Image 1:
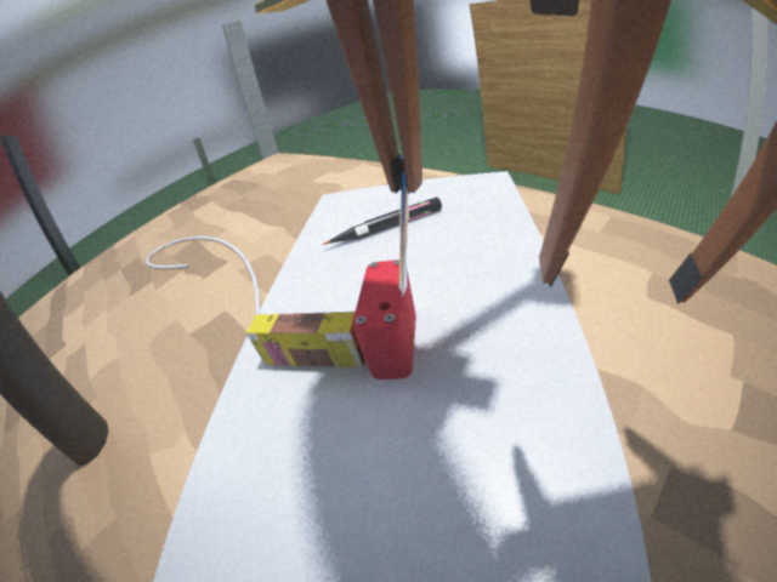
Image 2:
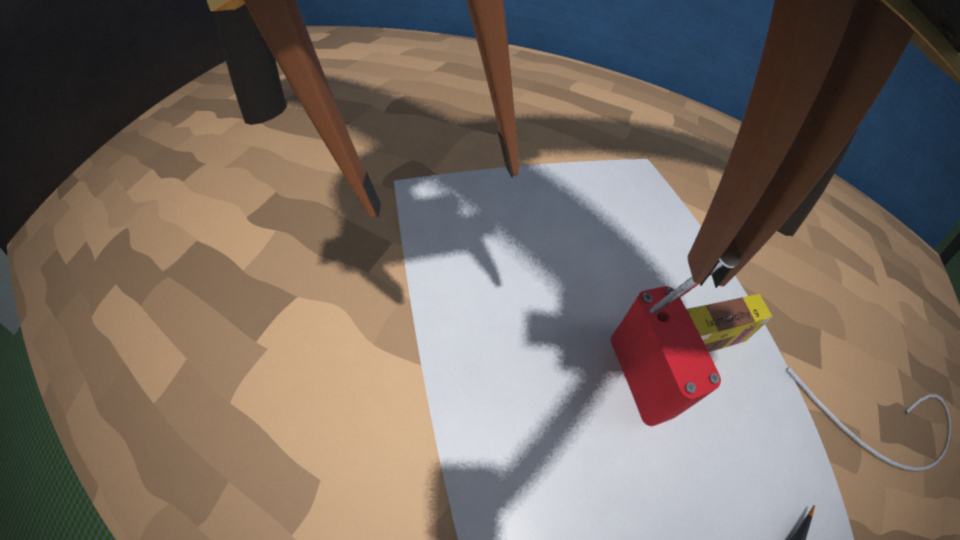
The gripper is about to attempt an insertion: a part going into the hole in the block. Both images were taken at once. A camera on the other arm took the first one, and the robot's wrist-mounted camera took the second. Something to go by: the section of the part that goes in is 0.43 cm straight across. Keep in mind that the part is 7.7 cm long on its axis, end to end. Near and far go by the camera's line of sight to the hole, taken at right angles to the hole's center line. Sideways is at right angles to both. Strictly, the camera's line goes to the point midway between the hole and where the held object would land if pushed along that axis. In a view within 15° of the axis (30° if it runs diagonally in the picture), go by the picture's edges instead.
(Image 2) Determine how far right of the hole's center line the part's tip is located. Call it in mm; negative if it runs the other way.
-6.0
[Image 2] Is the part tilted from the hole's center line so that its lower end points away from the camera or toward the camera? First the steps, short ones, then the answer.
Lower end at (650, 313)
50 mm back along its center line: (694, 280)
If it were straight, that would be at (695, 247)
The difference has a component of 21.6 px toward the camera
At about 1.55 px/mm, that's 21.6 / 1.55 = 13.9 mm
Its rear end leans asin(13.9 / 50) = 16° that way, so its lower end points away from the camera
Answer: away
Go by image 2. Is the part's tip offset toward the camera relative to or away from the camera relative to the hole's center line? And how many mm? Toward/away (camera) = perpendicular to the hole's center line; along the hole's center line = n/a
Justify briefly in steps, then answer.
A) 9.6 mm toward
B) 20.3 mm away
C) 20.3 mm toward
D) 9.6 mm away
Image 2: lower end at (650, 313), hole at (662, 315)
Image 1: lower end at (402, 296), hole at (384, 305)
Let g be the gap along the axis, d the offset away from image 2's camera, and s the offset to the right in image 2
s ≈ -6.0 mm
In image 2 it looks -3.1 mm out along the axis: 0.67 g + 0.74 d + 0.02 s = -3.1
In image 1 it looks 2.7 mm out along the axis: 0.77 g - 0.17 d + 0.61 s = 2.7
Solving: g = 6.1 mm, d = -9.6 mm
Answer: A
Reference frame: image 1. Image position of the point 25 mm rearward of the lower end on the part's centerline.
(403, 253)
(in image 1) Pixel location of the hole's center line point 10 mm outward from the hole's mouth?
(381, 292)
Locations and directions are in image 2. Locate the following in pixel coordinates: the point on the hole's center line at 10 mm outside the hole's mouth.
(670, 305)
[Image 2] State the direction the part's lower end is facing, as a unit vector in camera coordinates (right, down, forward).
[0.06, 0.33, 0.94]
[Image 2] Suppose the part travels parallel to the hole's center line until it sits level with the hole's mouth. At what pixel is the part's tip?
(645, 319)
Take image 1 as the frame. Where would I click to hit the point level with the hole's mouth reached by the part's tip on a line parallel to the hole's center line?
(404, 304)
